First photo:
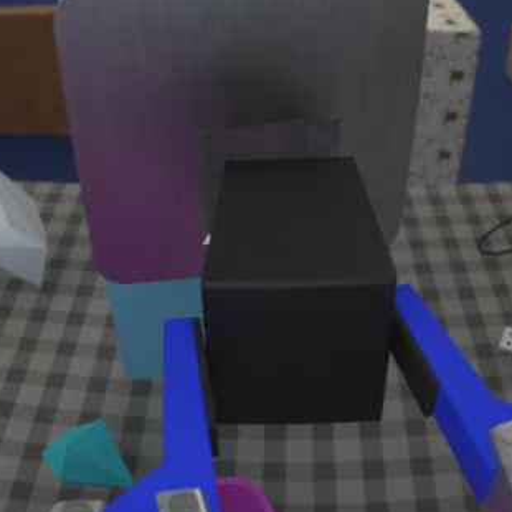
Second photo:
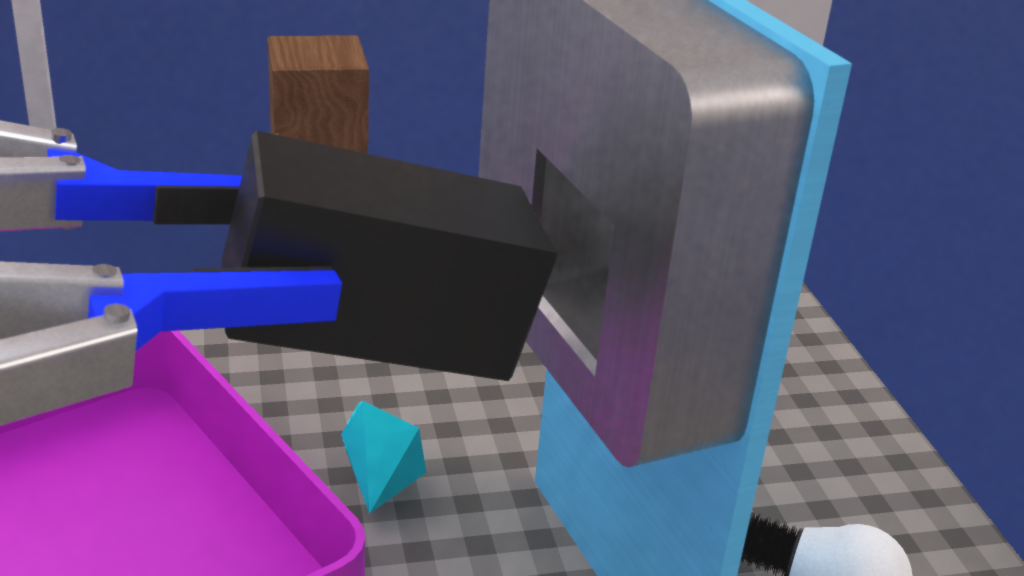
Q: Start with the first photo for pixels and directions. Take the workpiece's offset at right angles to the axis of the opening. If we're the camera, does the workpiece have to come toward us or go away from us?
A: toward us
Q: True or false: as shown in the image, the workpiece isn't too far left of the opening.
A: True
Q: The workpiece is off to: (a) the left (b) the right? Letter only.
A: b
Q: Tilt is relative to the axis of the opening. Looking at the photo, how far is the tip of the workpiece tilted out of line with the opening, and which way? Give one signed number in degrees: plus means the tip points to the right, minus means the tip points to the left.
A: 7°
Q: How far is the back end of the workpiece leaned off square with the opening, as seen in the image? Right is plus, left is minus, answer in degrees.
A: -7°
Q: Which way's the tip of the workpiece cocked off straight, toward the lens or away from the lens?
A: Away
